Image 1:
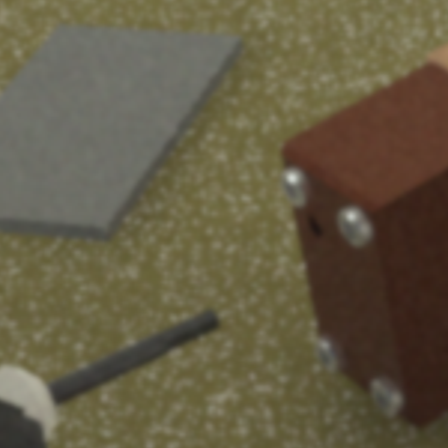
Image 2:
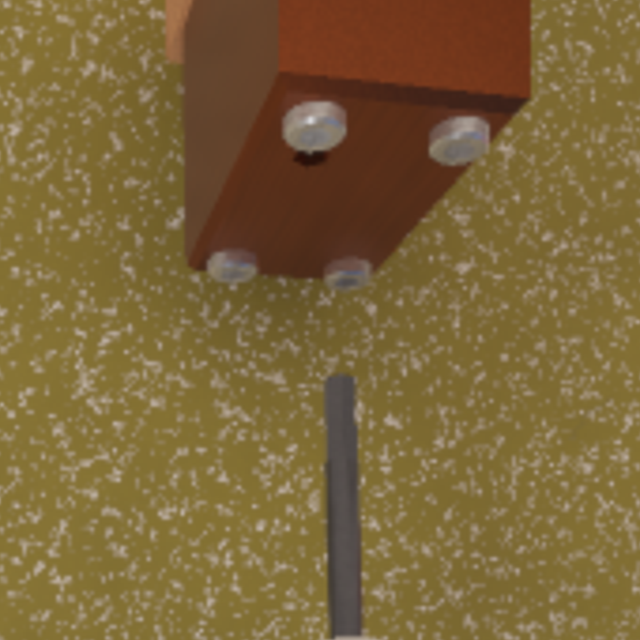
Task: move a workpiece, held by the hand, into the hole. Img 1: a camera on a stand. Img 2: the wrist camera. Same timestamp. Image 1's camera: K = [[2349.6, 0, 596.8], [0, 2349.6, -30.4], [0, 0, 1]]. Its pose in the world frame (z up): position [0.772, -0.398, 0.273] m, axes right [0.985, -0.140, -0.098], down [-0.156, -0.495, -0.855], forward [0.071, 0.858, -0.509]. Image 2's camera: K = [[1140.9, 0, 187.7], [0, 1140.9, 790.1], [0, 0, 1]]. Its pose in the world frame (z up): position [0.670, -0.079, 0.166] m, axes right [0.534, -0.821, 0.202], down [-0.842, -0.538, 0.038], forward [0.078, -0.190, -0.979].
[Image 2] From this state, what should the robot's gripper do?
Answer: Tilt the workpiece's tail end 6 degrees away from the camera, pivoting on its leading end. Turn it 12 degrees clockwise, as seen from its tail end. Shift the workpiece 3 mm left and 4 mm toward the camera. Then slide it straight in.
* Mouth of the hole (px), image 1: (315, 227)
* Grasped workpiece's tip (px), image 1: (214, 318)
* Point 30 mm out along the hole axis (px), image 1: (164, 314)
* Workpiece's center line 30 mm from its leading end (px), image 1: (48, 396)
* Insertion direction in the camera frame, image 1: [0.74, -0.40, 0.54]
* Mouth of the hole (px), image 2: (311, 157)
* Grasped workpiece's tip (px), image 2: (339, 379)
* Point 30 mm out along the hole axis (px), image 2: (314, 427)
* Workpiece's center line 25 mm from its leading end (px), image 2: (345, 591)
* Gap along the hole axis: 24 mm
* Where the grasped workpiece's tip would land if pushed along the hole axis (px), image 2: (337, 172)
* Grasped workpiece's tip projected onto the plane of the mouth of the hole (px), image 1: (332, 250)
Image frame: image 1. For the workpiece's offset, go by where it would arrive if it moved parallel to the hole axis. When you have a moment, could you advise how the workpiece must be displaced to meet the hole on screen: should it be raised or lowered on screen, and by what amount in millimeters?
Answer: Raised, 5 mm
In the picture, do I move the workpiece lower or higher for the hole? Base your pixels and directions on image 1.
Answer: Move it higher in the picture.
